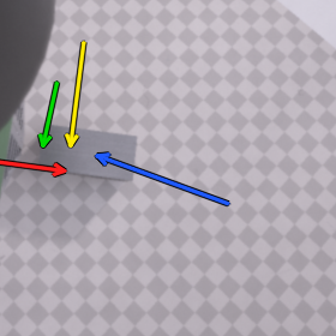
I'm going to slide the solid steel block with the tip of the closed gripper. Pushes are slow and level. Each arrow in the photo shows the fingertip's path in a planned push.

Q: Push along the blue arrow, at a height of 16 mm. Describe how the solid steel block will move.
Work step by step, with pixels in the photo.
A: The push goes from (227, 203) to (97, 155).
In the photo, it goes mostly left.
The center of mass is at (86, 154).
The push's line passes through the center of mass.
Pushing left, through the center of mass, slides it with almost no turn.
Answer: It slides along with almost no turn.
